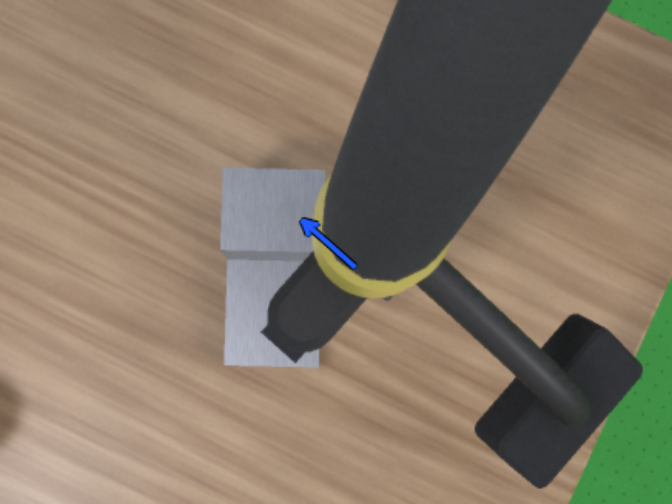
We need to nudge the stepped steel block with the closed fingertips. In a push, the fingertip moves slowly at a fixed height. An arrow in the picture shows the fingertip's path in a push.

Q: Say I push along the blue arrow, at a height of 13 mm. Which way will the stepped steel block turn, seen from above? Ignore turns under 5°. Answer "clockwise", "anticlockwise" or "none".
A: anticlockwise
